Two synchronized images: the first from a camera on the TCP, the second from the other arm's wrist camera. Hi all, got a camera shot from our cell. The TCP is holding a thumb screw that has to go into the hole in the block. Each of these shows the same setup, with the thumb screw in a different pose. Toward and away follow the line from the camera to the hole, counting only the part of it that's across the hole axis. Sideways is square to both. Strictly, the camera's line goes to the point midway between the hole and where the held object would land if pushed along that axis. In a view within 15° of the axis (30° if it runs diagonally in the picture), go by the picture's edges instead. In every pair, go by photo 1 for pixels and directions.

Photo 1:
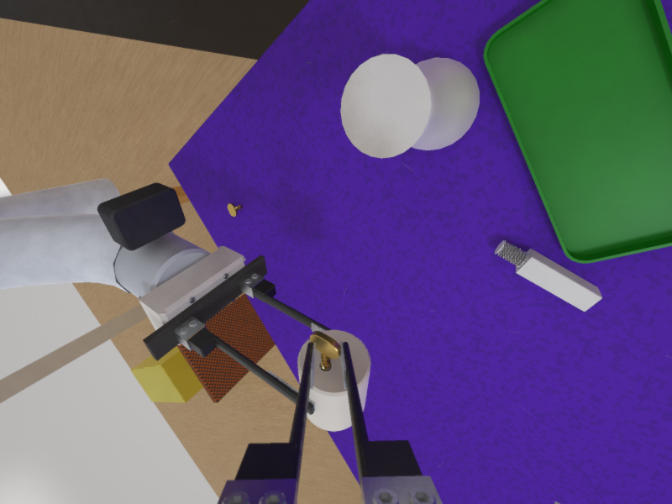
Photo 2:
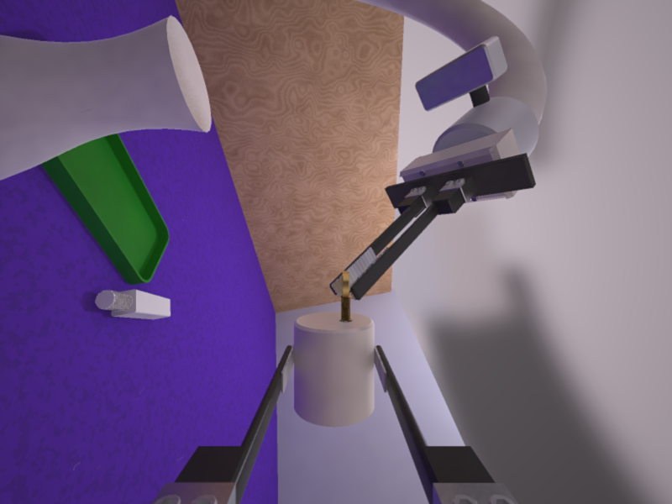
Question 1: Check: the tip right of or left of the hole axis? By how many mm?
0.0 mm

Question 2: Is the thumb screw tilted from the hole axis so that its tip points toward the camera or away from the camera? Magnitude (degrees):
0°

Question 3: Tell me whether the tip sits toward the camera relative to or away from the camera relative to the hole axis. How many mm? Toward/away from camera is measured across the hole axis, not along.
0.0 mm
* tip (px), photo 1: (325, 365)
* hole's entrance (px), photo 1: (325, 365)
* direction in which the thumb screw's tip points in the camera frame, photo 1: [0.00, 0.80, 0.60]

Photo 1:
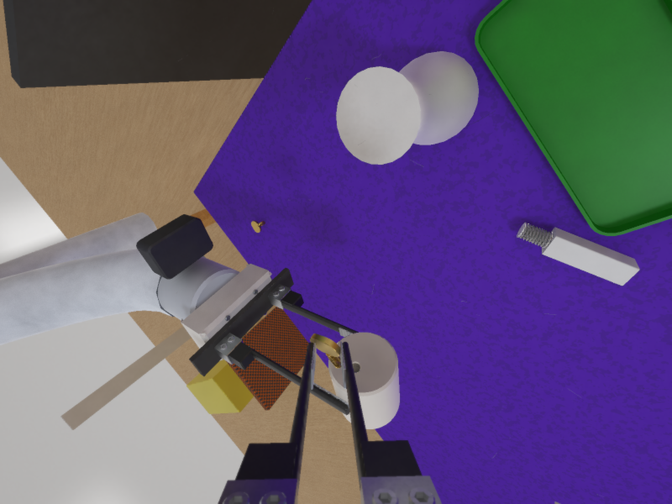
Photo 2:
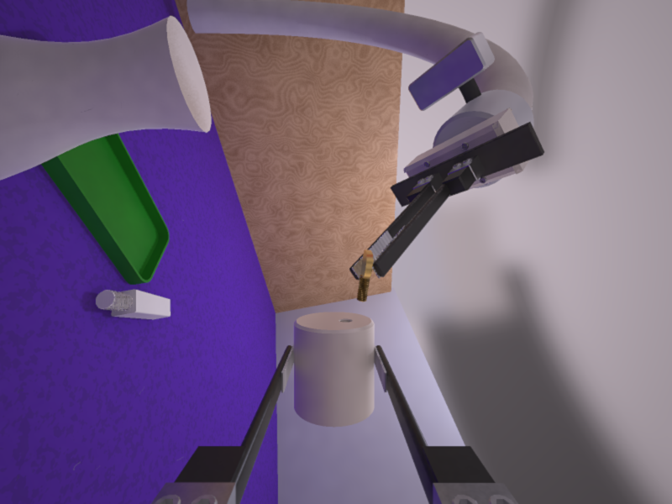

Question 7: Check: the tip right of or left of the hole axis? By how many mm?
left, 9.6 mm

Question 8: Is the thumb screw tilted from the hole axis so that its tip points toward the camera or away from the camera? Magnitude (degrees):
toward, 2°

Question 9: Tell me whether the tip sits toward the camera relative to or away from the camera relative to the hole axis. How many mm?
toward, 3.0 mm
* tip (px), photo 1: (338, 364)
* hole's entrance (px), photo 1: (355, 367)
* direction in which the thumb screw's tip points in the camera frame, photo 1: [0.39, 0.74, 0.55]

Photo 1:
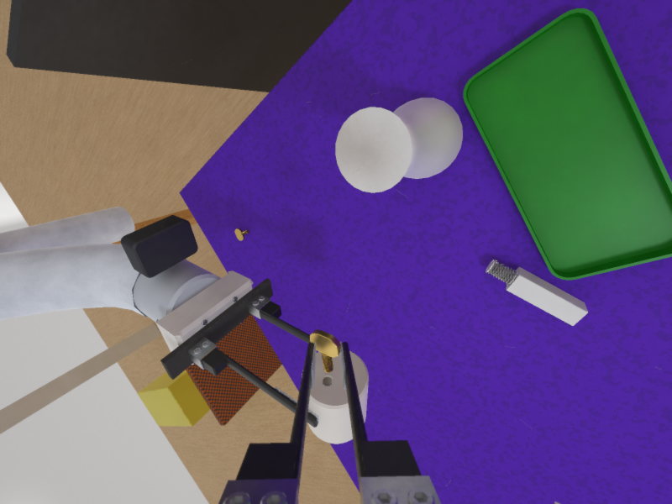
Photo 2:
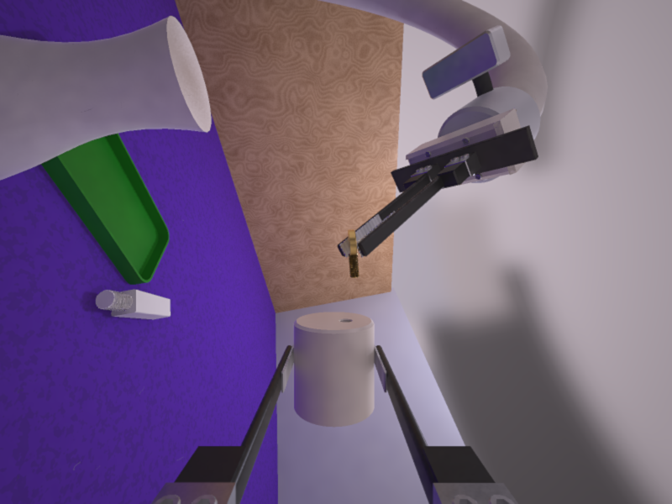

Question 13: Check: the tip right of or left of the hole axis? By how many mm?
right, 1.2 mm

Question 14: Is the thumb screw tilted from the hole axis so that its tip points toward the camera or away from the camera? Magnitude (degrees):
toward, 8°

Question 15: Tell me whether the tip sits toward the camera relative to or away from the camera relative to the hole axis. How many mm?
toward, 8.0 mm
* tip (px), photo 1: (328, 369)
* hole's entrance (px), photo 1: (327, 380)
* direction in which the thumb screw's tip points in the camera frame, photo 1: [0.09, 0.90, 0.43]

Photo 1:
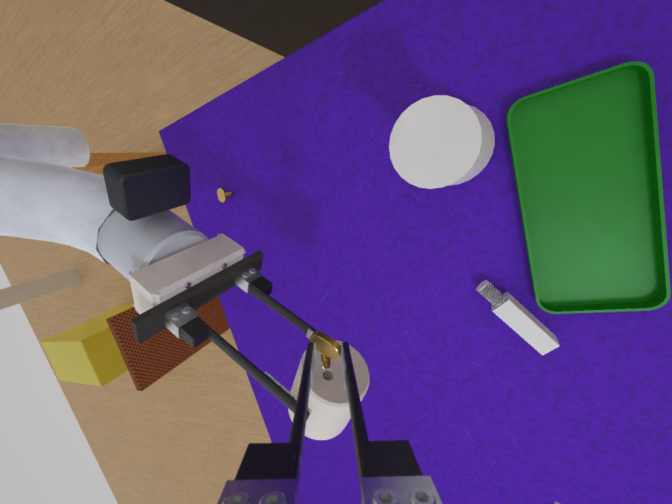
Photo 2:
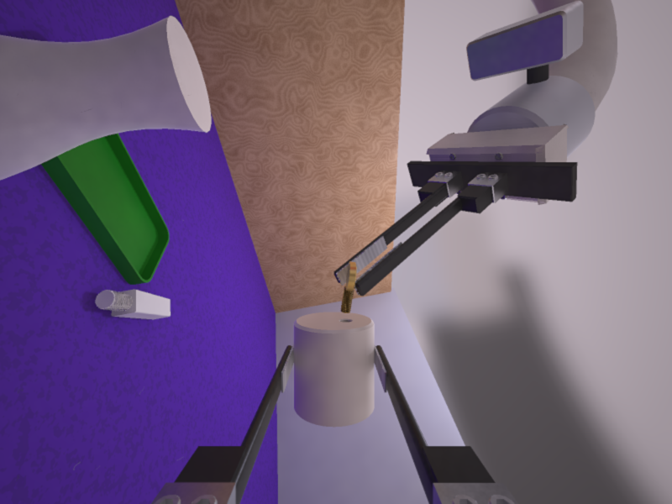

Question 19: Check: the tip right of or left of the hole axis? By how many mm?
left, 3.6 mm

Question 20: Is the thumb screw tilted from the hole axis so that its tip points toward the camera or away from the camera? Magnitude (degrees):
away, 6°

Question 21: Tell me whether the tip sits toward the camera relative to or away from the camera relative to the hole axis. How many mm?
away, 1.2 mm
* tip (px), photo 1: (325, 365)
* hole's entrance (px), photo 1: (328, 374)
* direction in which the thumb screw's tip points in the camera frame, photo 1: [0.00, 0.80, 0.60]

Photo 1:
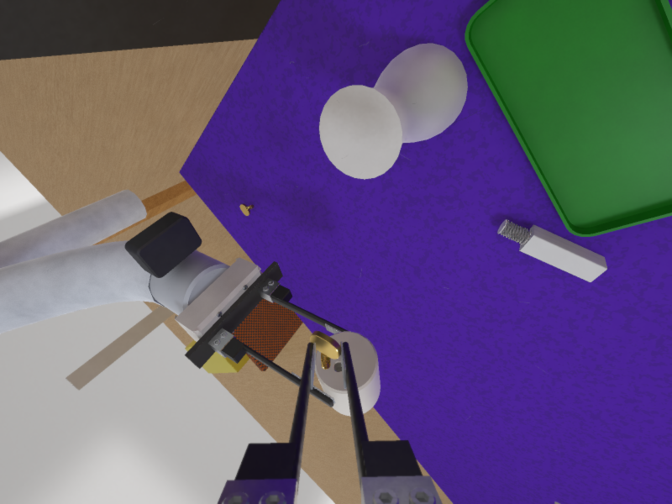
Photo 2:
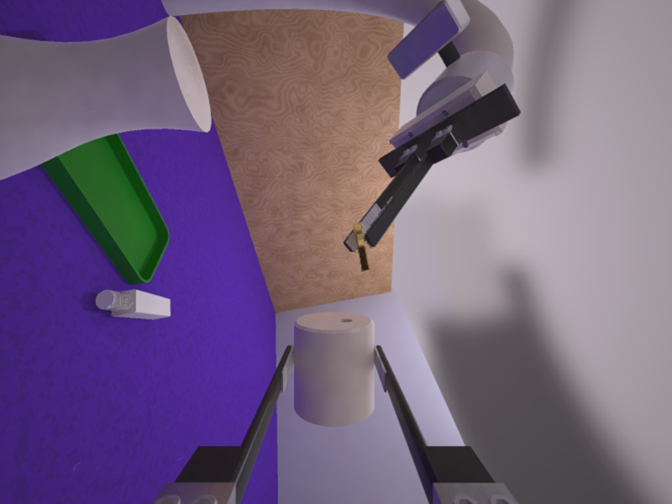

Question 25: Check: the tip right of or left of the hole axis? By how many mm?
left, 7.8 mm

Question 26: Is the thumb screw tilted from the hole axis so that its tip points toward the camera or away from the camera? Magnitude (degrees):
toward, 4°

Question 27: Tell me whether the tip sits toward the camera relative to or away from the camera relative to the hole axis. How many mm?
toward, 9.5 mm
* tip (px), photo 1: (325, 365)
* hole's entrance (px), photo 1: (338, 366)
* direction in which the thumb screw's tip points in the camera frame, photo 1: [0.00, 0.80, 0.60]

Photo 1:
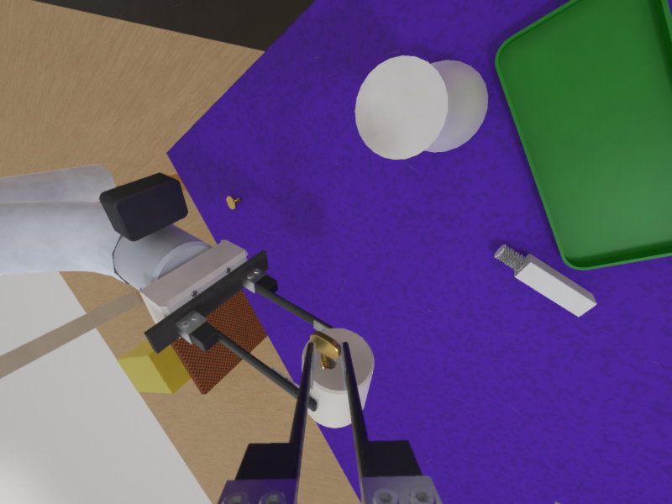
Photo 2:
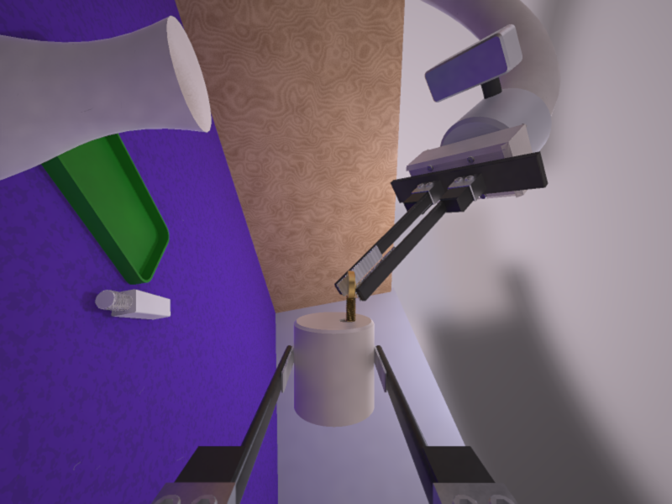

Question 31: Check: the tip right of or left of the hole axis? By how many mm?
left, 2.6 mm

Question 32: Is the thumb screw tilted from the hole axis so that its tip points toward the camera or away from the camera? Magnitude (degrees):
toward, 1°

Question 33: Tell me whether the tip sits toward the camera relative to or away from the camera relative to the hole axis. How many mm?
toward, 1.7 mm
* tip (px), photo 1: (325, 365)
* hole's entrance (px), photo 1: (330, 363)
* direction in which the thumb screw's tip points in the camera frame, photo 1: [0.00, 0.80, 0.60]
